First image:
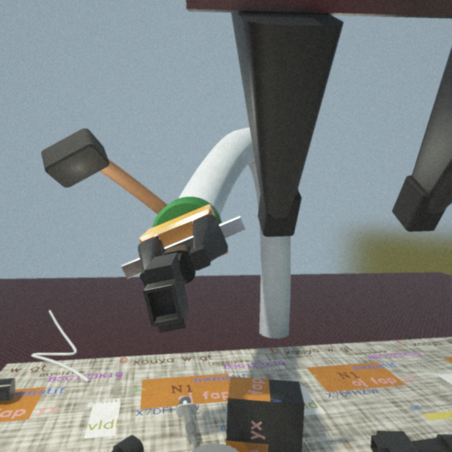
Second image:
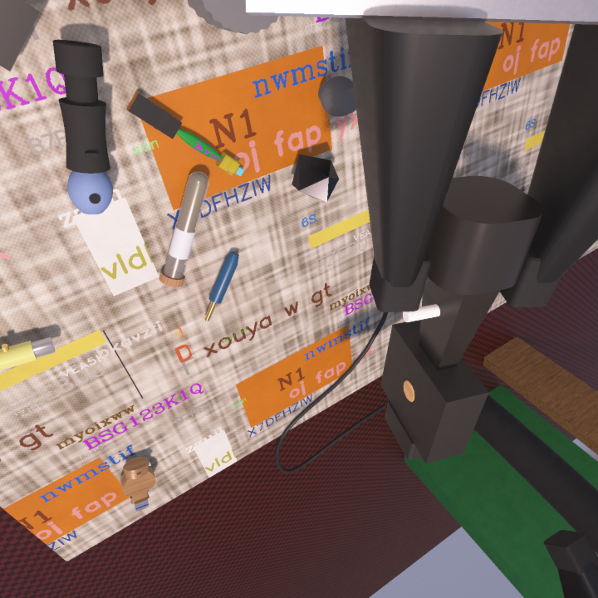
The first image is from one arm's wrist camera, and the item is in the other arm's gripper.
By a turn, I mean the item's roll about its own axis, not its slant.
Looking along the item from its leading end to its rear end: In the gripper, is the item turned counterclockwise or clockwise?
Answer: clockwise
